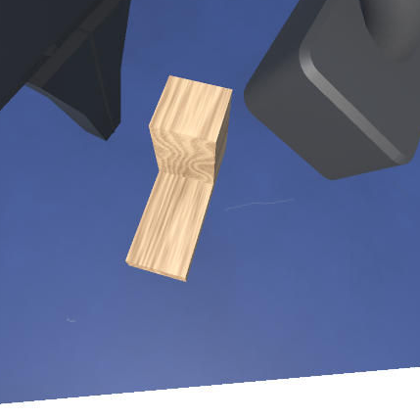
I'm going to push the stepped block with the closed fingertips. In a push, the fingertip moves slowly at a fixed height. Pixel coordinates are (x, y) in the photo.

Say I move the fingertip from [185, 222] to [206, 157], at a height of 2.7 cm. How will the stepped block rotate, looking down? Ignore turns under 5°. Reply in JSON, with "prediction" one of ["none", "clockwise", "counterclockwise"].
{"prediction": "counterclockwise"}

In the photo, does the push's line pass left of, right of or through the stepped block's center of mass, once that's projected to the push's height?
Right of it

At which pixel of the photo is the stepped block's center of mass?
[187, 160]

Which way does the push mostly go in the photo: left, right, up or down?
up
